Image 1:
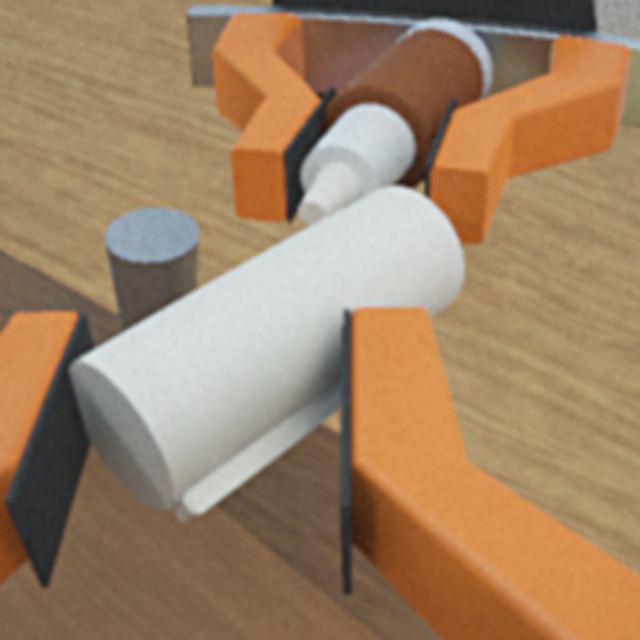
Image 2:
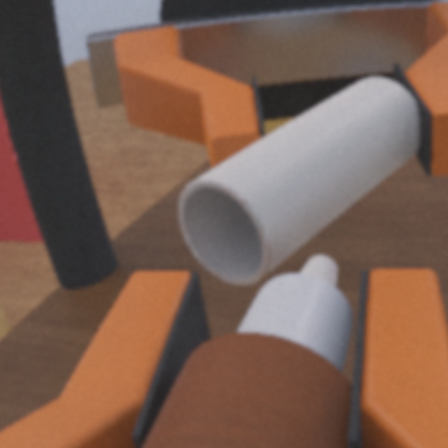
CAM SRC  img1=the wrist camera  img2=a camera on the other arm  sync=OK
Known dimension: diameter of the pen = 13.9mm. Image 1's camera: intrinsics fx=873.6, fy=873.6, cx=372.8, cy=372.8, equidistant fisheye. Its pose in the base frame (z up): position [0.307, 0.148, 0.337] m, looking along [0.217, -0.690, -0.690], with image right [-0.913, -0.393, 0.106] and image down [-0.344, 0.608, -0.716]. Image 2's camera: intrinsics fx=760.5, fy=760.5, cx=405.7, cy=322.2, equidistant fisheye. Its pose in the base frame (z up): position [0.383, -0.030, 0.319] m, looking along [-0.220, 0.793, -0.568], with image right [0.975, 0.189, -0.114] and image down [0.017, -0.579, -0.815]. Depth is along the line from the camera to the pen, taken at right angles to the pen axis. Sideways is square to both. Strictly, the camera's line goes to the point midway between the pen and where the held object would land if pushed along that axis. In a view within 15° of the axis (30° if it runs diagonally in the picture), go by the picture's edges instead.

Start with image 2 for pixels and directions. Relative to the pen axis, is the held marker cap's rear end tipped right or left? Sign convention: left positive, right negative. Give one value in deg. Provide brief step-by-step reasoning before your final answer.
Leading end at (221, 234)
30 mm back along its center line: (333, 154)
If it were straight, that would be at (277, 146)
The difference has a component of 54.4 px right
At about 5.67 px/mm, that's 54.4 / 5.67 = 9.6 mm
Its rear end leans asin(9.6 / 30) = 19° that way, so its leading end points left
So: -19
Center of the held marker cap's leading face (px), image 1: (410, 248)
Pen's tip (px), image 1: (312, 214)
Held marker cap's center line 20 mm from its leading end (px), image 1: (303, 317)
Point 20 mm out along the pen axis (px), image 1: (249, 287)
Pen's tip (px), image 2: (322, 268)
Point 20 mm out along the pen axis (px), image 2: (350, 197)
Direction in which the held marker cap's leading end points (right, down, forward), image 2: [-0.48, 0.54, -0.70]
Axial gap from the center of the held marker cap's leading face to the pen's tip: 5.7 mm
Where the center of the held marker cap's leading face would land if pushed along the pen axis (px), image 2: (208, 255)
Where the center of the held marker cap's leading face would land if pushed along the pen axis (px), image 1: (423, 228)
